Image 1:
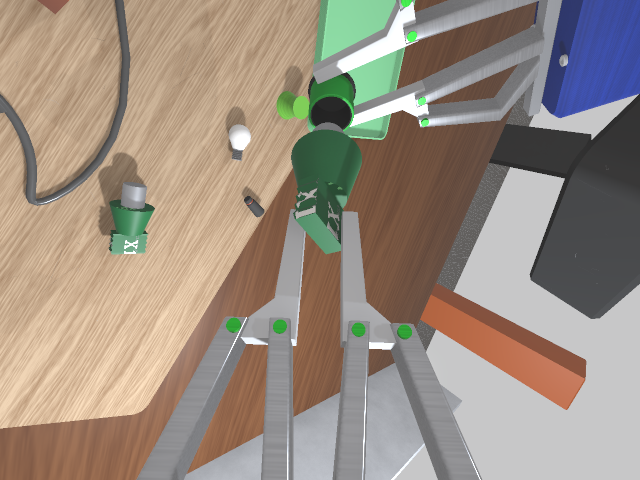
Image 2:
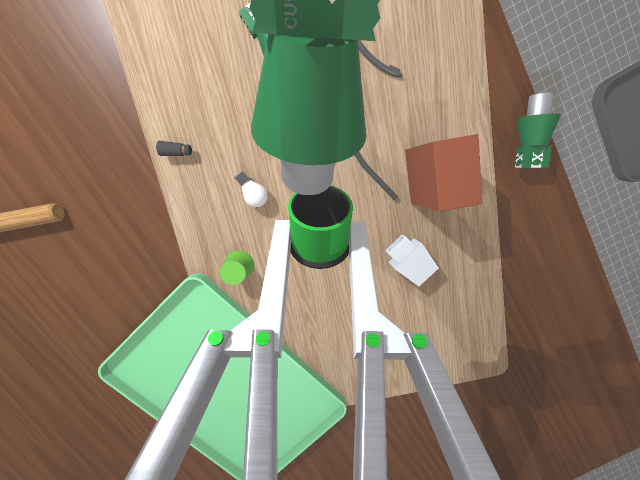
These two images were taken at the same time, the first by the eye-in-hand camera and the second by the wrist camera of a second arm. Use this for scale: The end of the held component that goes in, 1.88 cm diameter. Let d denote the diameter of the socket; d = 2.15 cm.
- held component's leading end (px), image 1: (328, 137)
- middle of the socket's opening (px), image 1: (331, 116)
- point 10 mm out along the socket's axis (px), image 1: (330, 127)
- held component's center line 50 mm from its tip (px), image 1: (323, 204)
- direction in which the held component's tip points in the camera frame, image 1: [0.05, -0.80, 0.59]
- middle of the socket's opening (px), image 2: (320, 205)
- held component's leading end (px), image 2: (307, 178)
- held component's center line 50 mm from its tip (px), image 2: (314, 13)
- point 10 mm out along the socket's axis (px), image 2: (320, 185)
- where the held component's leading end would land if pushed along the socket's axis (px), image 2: (307, 198)
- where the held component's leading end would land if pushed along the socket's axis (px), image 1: (328, 125)
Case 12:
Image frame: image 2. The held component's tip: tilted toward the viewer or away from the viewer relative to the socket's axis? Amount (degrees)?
away, 1 deg
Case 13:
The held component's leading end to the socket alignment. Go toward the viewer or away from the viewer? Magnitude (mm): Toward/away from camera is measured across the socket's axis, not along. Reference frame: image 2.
toward, 4 mm
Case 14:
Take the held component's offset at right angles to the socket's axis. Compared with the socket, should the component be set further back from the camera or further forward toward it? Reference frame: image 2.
Further forward
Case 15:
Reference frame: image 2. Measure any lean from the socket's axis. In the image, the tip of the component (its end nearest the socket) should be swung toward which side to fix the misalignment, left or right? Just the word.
right
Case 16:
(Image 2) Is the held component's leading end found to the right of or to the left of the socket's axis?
left
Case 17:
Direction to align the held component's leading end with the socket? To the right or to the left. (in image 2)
right
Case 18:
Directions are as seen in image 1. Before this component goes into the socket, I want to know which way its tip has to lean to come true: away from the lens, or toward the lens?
Toward the lens
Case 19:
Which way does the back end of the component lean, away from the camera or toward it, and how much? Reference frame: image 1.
Toward the camera, 3 degrees.
